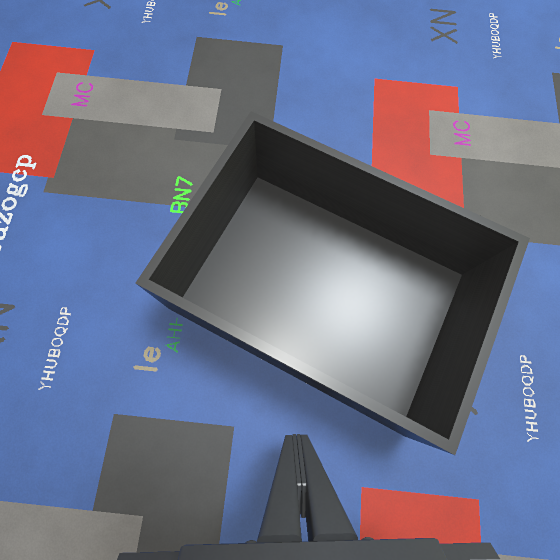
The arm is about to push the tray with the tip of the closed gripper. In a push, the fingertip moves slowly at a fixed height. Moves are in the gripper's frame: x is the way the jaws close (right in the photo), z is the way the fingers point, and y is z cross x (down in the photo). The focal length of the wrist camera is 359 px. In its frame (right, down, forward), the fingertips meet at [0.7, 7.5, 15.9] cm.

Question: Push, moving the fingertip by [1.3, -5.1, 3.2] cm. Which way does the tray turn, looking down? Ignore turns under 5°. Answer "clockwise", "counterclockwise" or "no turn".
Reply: no turn
